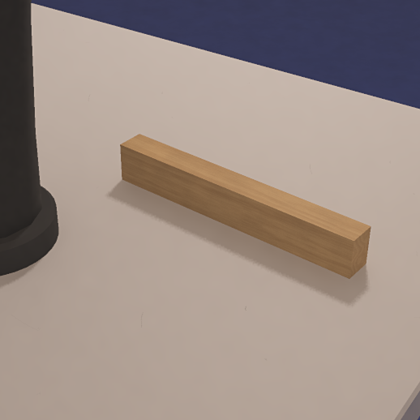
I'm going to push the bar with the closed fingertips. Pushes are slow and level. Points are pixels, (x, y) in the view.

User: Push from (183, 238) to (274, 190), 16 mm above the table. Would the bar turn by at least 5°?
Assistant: Yes
